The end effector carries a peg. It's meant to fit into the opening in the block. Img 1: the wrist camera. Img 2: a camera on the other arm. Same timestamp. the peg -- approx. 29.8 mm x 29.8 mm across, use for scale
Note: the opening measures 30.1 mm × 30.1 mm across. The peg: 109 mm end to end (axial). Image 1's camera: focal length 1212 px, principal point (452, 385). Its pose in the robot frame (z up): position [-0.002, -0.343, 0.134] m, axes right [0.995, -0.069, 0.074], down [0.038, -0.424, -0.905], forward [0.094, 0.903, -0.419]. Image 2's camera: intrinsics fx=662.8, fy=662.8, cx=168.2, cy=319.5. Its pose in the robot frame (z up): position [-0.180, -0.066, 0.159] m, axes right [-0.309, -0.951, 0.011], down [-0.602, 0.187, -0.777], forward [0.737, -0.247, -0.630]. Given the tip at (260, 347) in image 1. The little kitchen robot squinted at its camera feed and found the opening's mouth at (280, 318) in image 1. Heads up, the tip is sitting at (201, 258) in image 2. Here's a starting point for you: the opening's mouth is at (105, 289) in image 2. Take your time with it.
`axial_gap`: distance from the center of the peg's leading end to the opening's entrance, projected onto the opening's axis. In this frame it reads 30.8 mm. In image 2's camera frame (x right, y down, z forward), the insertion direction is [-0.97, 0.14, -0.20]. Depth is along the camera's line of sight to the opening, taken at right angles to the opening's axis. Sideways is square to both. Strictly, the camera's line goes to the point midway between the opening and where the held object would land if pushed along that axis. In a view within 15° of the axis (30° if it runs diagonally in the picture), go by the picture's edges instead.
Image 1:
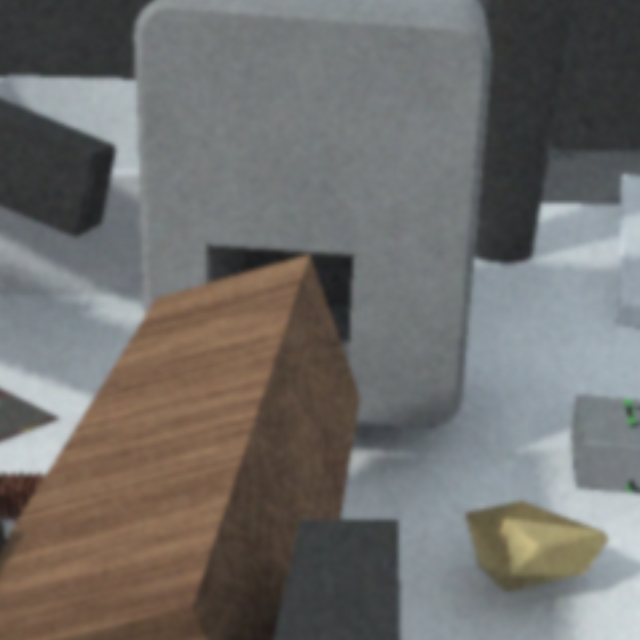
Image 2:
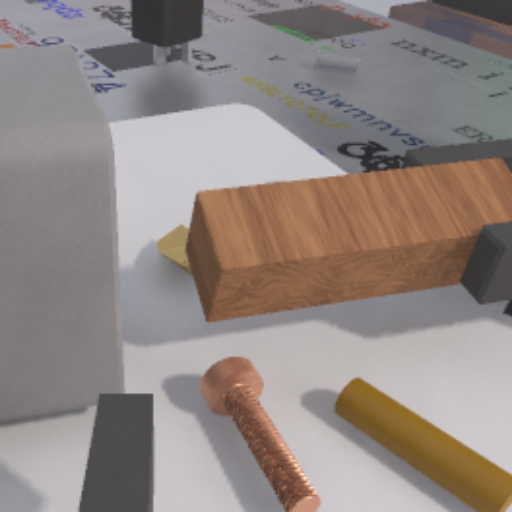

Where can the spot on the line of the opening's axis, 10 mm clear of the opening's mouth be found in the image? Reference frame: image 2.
(137, 284)
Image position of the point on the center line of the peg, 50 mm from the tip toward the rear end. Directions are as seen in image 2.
(345, 239)
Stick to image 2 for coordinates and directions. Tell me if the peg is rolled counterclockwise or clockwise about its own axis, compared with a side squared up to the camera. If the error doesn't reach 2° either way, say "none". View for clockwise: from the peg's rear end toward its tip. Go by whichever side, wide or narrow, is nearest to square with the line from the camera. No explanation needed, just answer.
Clockwise
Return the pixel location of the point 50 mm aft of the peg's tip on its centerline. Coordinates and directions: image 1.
(213, 476)
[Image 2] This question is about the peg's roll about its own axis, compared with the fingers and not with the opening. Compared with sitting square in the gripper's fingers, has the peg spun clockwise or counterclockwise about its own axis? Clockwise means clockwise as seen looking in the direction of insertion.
Counterclockwise
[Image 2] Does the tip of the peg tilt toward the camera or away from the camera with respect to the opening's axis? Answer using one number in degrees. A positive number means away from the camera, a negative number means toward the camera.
0
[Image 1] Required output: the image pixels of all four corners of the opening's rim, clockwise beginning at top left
(208, 246), (353, 256), (348, 387), (210, 378)
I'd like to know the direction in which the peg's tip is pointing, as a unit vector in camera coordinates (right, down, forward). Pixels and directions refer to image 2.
[-0.97, 0.14, -0.20]
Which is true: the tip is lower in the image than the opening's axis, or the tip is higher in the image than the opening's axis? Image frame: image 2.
Higher
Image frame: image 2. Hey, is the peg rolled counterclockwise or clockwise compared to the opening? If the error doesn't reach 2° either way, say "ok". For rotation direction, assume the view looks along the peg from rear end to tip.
Counterclockwise
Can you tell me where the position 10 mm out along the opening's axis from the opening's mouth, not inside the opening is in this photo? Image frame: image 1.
(274, 336)
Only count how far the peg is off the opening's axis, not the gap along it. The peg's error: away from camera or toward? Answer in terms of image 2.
Toward the camera.
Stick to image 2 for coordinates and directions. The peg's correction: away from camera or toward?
Away from the camera.
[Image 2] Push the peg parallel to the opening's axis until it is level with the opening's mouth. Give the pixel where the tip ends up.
(104, 271)
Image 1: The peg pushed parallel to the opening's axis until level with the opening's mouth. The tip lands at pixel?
(281, 290)
